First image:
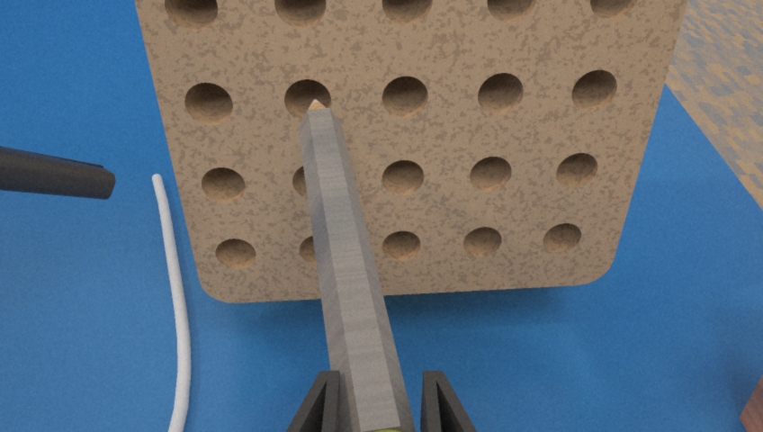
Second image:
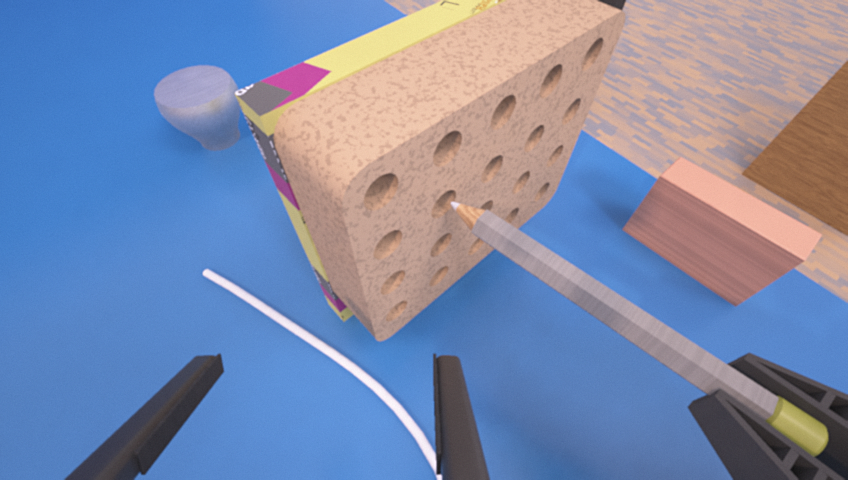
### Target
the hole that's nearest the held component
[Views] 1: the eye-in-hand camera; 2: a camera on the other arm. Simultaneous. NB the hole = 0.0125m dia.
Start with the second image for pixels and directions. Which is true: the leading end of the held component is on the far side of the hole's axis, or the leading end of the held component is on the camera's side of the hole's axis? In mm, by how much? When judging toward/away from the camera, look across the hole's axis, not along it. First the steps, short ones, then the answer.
The second image: leading end at (451, 203), hole at (443, 204)
The first image: leading end at (315, 101), hole at (307, 100)
Let g be the gap along the axis, d the offset away from the second image's camera, and s the offset downward in the second image
s ≈ -2.1 mm
In the second image it looks 1.8 mm out along the axis: 0.9 g + 0.44 d = 1.8
In the first image it looks 1.9 mm across the axis (right is positive): 0.62 d - 0.79 s = 1.9
Solving: g = 1.8 mm, d = 0.4 mm
Answer: far side, 0.4 mm

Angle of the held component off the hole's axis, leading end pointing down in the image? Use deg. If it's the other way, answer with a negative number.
4

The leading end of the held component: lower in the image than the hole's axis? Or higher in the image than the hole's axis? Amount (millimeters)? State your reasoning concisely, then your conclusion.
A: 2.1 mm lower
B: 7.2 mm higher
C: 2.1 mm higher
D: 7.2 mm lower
Leading end at (451, 203), hole at (443, 204)
Gap along the axis ≈ 1.8 mm
Pushed straight in, it lands at (448, 200)
Its miss has a component of 5.8 px up in the image
Scale that way ≈ 2.78 px/mm
Offset = 5.8 / 2.78 = 2.1 mm
Answer: C

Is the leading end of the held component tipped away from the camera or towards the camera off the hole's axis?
towards
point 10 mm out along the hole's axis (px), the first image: (307, 118)
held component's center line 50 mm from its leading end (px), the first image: (336, 213)
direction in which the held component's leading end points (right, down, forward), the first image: [-0.17, -0.60, 0.78]
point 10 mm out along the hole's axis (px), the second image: (463, 220)
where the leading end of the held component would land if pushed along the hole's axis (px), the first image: (315, 98)
